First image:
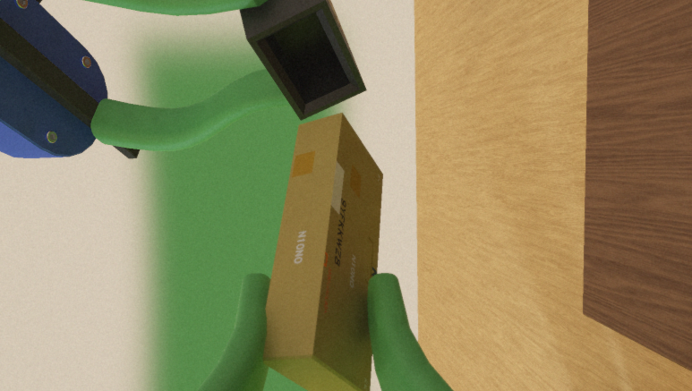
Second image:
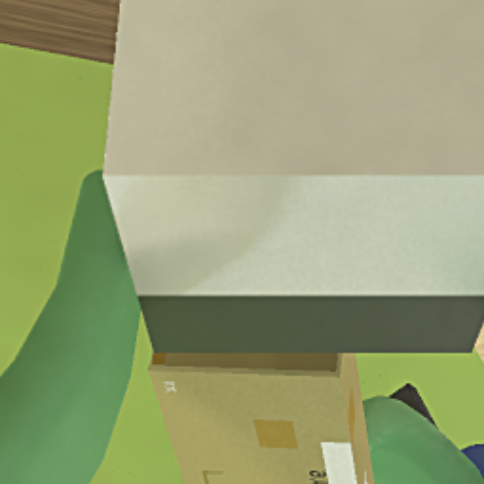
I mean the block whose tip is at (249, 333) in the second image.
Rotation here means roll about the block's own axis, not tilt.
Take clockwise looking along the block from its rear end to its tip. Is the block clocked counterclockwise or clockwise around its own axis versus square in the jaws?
Counterclockwise

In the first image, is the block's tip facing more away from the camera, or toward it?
Away

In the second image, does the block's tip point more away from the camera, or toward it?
Toward

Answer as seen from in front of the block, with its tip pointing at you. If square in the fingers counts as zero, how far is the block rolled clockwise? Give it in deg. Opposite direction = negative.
29

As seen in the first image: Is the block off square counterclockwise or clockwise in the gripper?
Counterclockwise

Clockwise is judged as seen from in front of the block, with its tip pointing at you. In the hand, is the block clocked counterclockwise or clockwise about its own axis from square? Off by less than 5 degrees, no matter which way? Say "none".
Clockwise
